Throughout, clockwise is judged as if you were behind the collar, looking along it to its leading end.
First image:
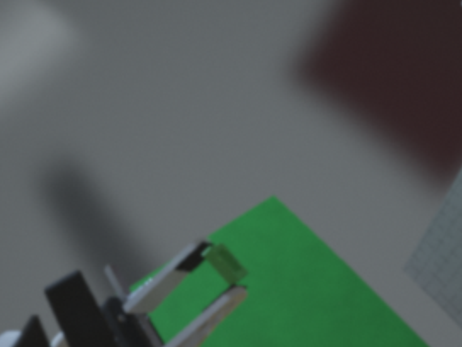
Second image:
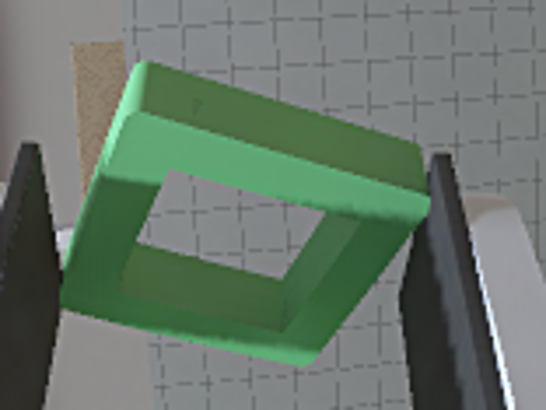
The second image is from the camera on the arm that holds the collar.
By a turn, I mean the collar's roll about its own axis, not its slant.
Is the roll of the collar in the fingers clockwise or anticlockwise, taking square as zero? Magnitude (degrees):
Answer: 20 degrees clockwise
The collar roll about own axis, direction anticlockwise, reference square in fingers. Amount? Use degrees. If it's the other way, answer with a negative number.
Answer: -20
